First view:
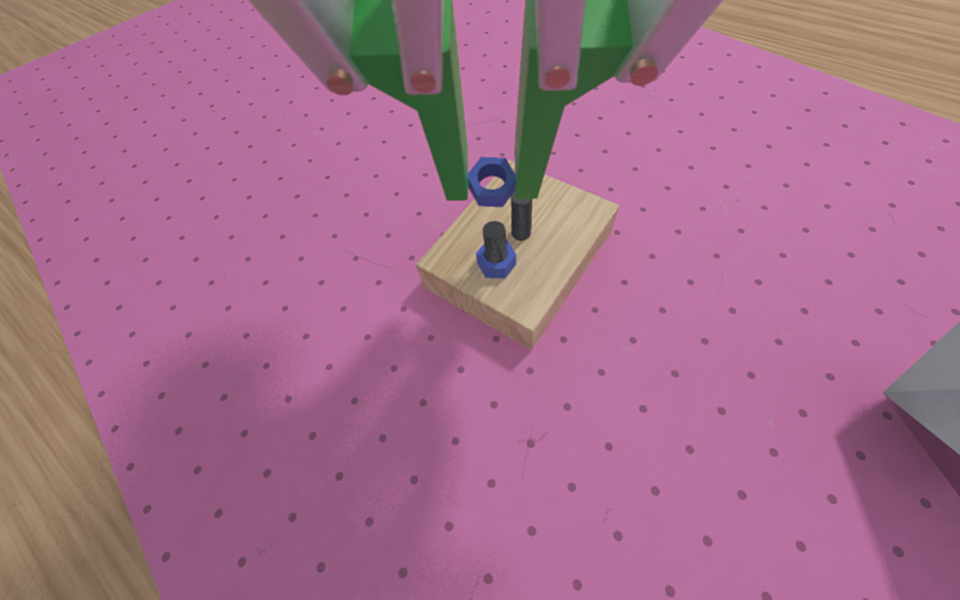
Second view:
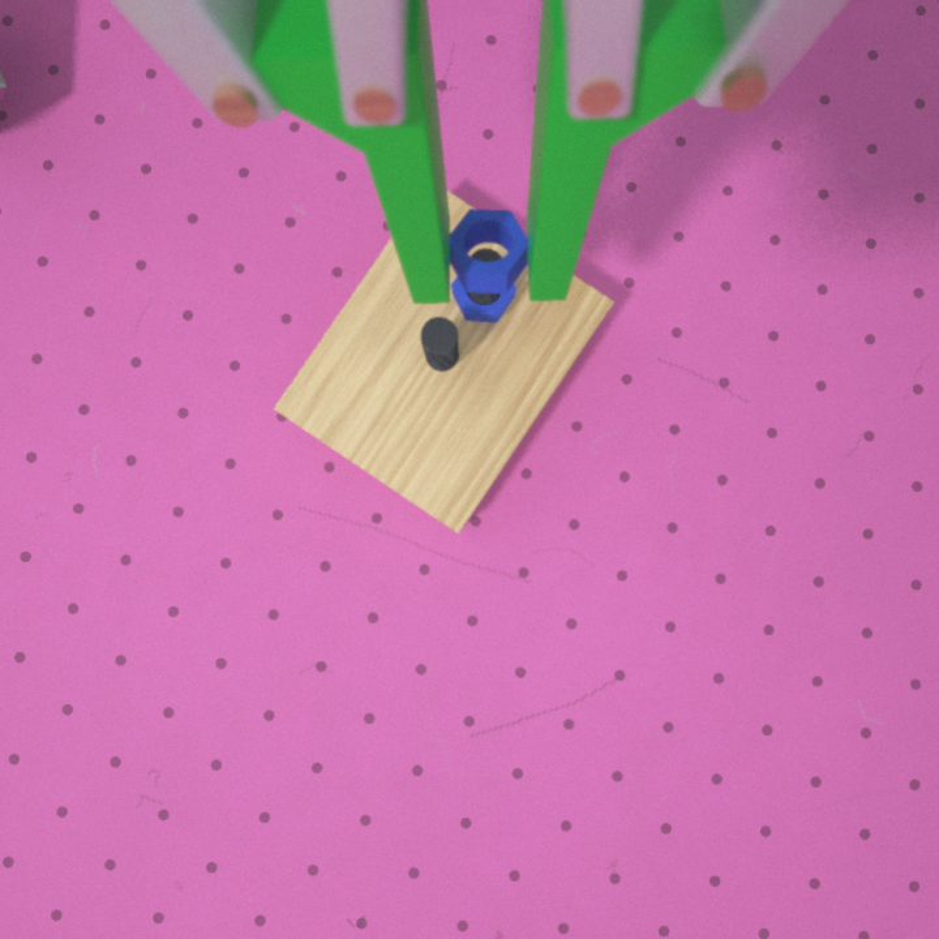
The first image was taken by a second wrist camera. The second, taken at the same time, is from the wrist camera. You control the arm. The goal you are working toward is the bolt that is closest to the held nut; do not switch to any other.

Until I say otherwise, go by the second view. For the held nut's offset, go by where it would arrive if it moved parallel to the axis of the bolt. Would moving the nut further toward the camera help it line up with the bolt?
No

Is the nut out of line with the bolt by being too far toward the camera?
Yes

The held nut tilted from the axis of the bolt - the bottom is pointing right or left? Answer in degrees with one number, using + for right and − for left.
4

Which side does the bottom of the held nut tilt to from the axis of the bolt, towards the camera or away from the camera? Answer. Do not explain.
Towards

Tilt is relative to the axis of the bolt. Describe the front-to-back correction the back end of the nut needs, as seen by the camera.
Leaning toward the camera
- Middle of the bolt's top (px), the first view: (493, 229)
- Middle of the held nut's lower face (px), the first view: (492, 188)
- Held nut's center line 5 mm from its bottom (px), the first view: (491, 179)
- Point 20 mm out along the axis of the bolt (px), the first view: (490, 184)
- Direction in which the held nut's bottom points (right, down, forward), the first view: [0.04, 0.27, 0.96]
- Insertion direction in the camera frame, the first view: [0.08, 0.50, 0.87]
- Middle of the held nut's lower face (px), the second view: (488, 262)
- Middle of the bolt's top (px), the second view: (486, 266)
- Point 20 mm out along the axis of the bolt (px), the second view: (490, 228)
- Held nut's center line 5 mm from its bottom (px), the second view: (488, 247)
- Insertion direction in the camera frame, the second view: [-0.01, 0.04, 1.00]
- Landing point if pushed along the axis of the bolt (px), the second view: (485, 286)
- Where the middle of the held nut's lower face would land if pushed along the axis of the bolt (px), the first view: (494, 219)

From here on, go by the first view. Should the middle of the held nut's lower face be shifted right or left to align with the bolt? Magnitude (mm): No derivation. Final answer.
0.4 mm left

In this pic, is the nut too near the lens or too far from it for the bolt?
Too far

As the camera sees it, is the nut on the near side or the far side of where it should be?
the far side
